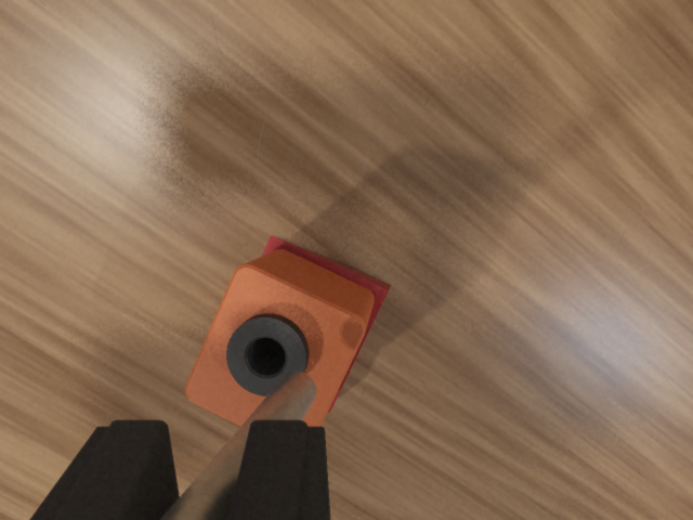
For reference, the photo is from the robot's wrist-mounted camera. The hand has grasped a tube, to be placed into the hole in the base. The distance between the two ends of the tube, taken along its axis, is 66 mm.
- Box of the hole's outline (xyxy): [246, 338, 284, 376]
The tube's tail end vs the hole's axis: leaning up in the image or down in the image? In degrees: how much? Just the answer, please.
0°
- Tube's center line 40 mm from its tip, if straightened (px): (244, 487)
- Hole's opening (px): (265, 357)
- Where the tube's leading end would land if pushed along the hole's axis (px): (305, 375)
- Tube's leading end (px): (297, 390)
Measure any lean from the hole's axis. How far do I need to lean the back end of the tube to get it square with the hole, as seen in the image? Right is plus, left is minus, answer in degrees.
4°
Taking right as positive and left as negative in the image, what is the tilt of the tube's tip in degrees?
4°
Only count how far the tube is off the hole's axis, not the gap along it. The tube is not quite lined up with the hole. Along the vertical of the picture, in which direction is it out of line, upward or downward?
Downward
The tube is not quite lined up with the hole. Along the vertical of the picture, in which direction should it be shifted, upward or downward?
Upward
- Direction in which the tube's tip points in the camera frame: [0.17, -0.12, 0.98]
